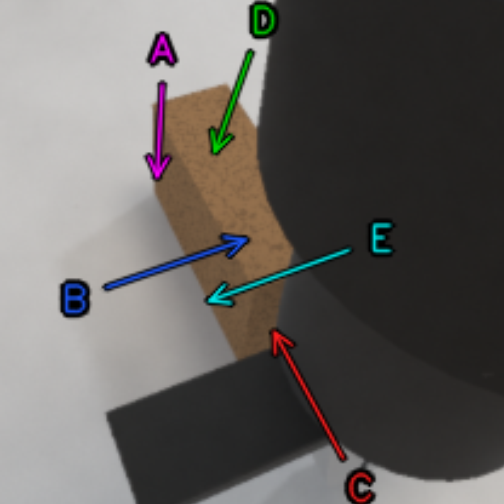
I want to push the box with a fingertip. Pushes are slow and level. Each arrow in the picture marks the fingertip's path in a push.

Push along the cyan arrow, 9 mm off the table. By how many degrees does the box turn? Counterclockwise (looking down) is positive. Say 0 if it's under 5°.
-55
